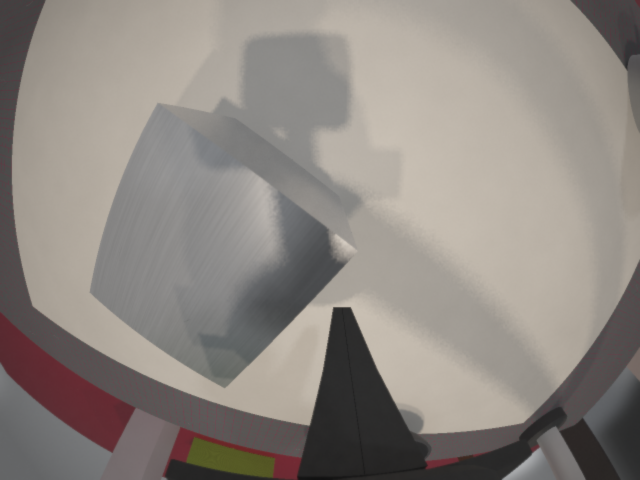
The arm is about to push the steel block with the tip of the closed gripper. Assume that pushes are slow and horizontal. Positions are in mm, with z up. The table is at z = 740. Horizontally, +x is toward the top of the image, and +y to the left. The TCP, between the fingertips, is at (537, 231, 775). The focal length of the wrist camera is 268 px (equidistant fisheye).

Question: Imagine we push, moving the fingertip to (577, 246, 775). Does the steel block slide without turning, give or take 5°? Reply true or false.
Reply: false

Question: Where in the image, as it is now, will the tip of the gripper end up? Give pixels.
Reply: (302, 232)

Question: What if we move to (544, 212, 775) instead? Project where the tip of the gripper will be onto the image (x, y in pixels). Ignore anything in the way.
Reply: (384, 305)

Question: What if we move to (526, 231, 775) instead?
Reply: (339, 337)
